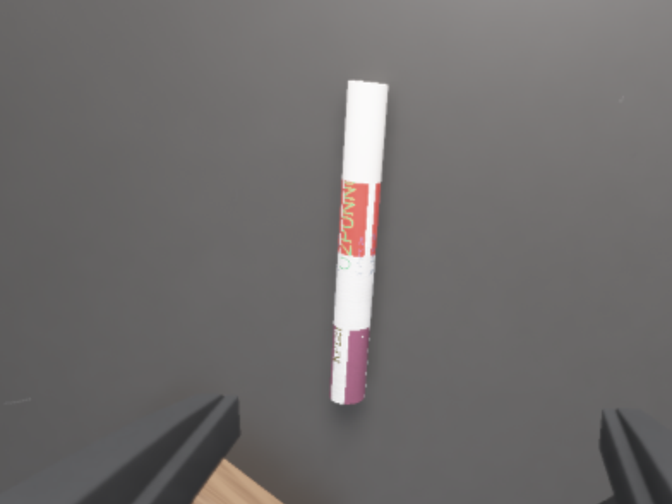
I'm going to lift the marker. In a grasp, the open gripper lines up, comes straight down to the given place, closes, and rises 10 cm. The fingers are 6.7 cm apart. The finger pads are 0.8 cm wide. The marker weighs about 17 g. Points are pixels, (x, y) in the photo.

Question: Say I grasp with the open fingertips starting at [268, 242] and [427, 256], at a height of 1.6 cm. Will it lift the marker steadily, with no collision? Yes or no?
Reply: No
